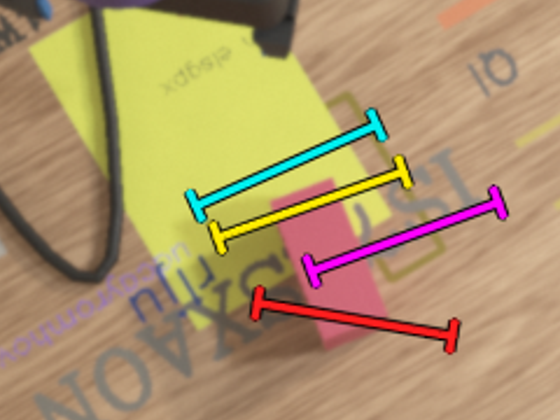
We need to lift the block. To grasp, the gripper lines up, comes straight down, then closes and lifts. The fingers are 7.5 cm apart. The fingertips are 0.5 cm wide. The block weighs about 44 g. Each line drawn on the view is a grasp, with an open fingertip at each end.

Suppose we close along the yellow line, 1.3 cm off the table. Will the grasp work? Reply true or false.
true
